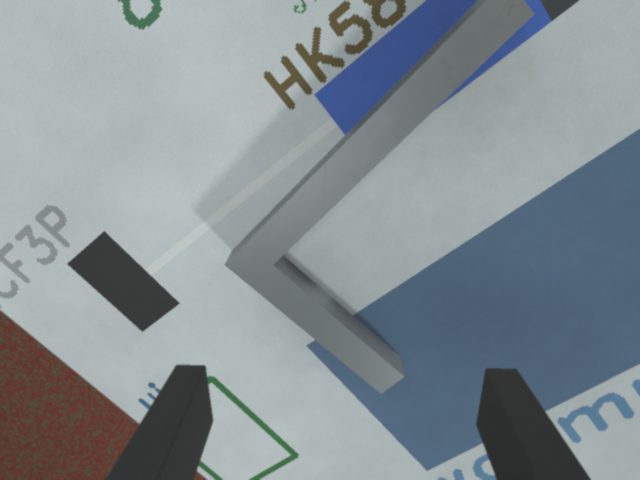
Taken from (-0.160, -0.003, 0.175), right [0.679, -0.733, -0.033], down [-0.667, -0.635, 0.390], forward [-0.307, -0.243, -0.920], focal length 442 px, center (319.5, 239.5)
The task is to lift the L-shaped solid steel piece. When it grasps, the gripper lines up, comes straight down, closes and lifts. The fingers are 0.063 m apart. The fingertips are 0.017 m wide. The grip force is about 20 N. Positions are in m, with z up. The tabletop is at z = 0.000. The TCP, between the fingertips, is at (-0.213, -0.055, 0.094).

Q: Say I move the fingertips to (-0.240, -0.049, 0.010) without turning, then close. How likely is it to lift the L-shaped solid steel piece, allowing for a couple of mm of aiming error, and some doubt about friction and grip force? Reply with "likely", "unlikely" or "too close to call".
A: too close to call

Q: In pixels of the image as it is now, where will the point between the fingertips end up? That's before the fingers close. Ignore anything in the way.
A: (284, 281)

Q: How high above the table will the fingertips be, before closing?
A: 0.010 m
